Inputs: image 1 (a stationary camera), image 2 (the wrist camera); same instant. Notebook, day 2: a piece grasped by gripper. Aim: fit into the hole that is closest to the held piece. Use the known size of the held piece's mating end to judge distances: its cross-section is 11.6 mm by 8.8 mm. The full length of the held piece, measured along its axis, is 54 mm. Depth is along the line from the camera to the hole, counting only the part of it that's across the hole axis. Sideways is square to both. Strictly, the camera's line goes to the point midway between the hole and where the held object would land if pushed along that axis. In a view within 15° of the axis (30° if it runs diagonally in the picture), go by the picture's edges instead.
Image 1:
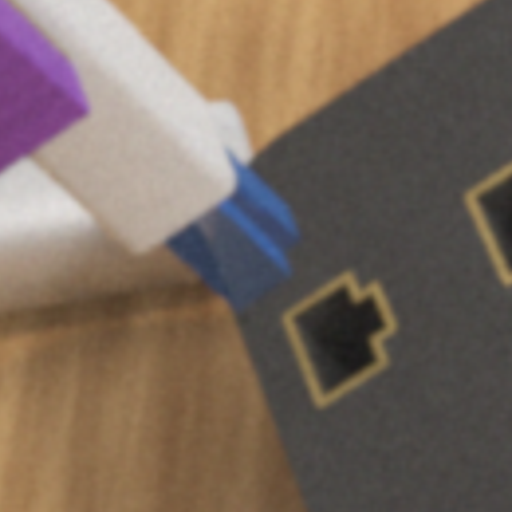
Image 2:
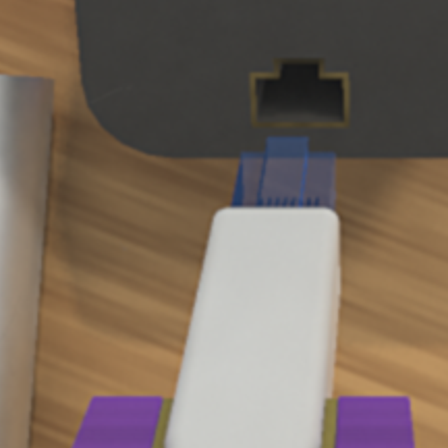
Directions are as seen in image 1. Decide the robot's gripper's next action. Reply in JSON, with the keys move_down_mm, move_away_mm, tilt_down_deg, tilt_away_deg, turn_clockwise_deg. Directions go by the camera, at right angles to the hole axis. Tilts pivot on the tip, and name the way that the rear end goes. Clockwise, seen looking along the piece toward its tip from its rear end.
{"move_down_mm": 0.0, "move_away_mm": 0.0, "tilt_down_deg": 0, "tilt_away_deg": 0, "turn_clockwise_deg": 0}
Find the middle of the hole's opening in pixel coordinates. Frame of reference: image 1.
(335, 339)
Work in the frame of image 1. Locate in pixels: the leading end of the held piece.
(250, 255)
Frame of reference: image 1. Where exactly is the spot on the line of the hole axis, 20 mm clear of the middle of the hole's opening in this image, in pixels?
(233, 240)
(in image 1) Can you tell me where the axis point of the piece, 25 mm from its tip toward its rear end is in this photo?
(113, 123)
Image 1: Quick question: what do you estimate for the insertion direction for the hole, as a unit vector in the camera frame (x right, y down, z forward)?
[0.48, 0.55, 0.68]
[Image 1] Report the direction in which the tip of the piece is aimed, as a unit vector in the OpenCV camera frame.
[0.49, 0.55, 0.68]
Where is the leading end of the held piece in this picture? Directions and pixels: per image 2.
(289, 173)
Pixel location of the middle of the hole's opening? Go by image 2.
(299, 100)
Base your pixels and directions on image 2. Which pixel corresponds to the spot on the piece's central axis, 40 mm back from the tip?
(253, 419)
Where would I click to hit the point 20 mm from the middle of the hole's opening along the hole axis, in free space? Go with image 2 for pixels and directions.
(287, 188)
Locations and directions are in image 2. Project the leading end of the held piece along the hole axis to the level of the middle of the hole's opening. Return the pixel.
(299, 99)
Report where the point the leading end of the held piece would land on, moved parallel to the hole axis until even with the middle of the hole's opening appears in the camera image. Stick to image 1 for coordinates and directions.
(335, 339)
